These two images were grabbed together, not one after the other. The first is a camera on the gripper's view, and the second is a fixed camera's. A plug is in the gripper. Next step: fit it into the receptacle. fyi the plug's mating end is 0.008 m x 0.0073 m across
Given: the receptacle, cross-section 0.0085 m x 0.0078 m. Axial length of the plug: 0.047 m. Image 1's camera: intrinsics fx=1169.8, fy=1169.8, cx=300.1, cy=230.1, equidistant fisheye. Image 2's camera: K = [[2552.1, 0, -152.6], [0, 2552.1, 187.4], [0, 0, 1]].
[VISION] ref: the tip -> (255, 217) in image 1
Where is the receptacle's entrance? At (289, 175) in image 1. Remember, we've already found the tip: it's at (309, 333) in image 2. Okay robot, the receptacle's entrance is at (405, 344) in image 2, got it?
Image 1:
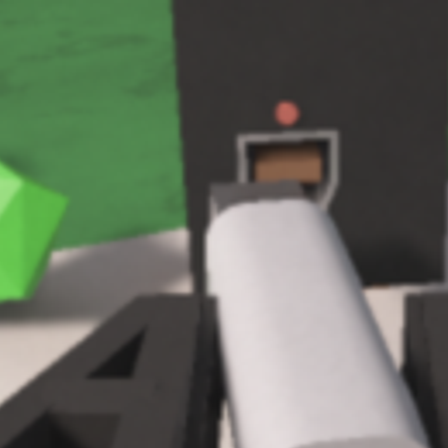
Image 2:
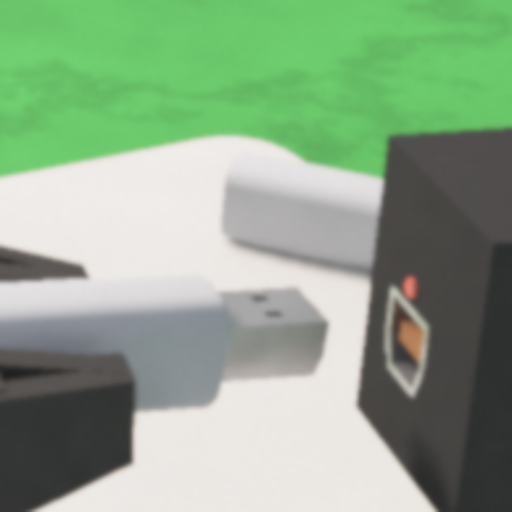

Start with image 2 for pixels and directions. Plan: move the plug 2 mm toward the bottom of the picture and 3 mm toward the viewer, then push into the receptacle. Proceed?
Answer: No. Swing the plug's tail end 5.6° away from the viewer, pivoting on its tip. Then make that move, and slide it straight in.
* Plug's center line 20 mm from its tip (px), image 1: (284, 317)
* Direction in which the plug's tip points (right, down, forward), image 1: [-0.15, -0.39, 0.91]
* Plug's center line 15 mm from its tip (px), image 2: (180, 341)
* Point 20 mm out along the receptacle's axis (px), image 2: (226, 358)
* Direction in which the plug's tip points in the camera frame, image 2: [0.96, -0.04, 0.28]
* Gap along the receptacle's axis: 9 mm
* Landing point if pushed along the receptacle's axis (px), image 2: (392, 327)
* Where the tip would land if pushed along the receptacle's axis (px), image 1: (251, 176)
